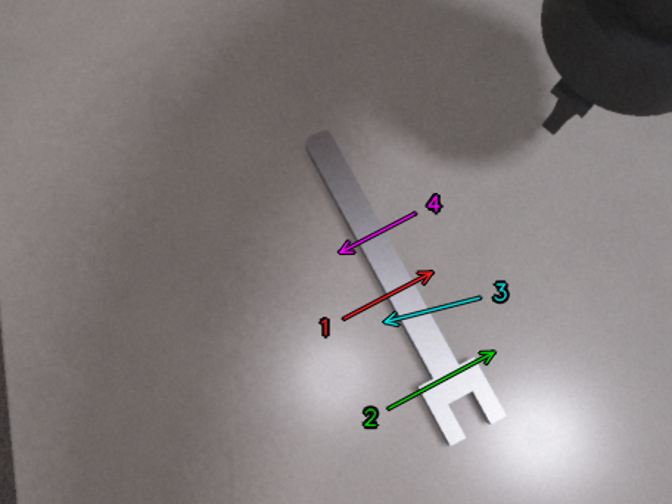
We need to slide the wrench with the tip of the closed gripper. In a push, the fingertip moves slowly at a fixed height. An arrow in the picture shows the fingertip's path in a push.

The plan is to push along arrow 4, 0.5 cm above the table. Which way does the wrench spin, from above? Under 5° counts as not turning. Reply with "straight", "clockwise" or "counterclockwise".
counterclockwise
